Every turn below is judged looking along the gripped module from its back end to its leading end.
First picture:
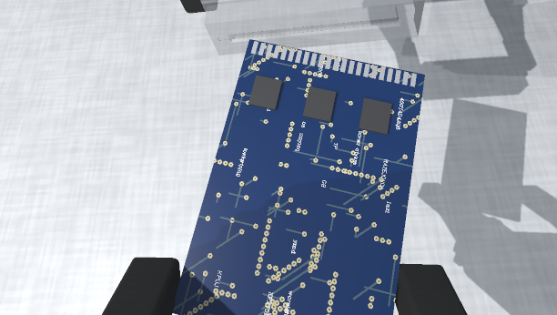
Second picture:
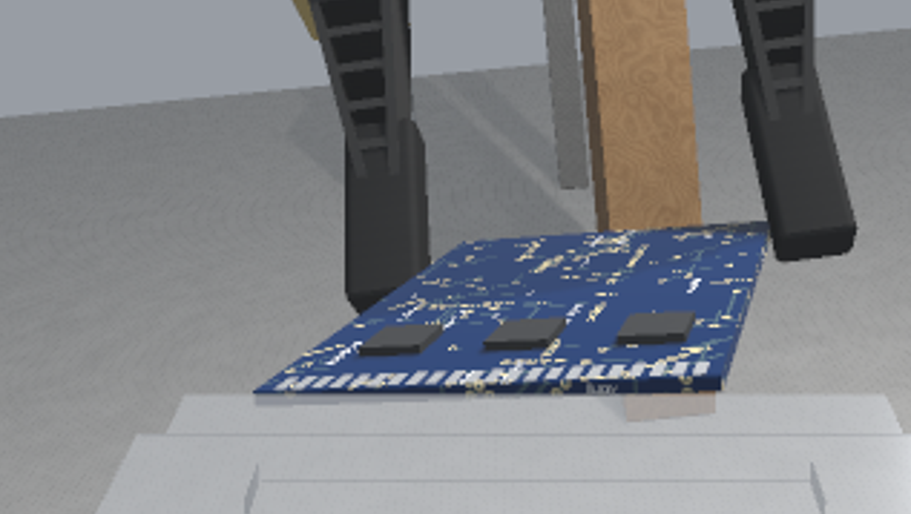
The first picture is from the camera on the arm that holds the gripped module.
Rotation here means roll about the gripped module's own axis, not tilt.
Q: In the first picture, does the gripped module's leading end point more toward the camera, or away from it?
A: Away
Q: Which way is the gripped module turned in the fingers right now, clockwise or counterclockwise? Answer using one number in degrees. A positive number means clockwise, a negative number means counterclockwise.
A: -2
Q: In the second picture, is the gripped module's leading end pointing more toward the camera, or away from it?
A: Toward
